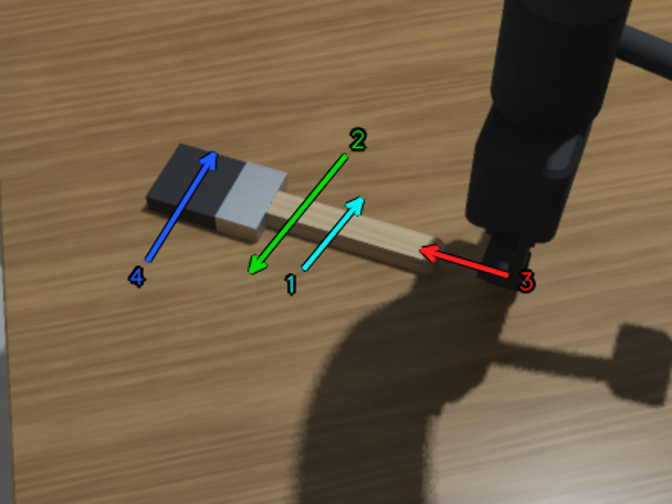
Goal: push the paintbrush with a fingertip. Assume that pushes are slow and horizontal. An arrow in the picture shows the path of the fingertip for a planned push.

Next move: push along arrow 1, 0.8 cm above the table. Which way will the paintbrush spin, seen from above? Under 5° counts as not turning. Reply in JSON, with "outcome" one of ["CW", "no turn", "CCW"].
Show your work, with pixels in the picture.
The push goes from (304, 268) to (360, 200).
In the picture, it goes mostly up.
The center of mass is at (271, 207).
The push's line passes right of the center of mass.
Pushing up, right of the center of mass, turns it counterclockwise.
Answer: {"outcome": "CCW"}
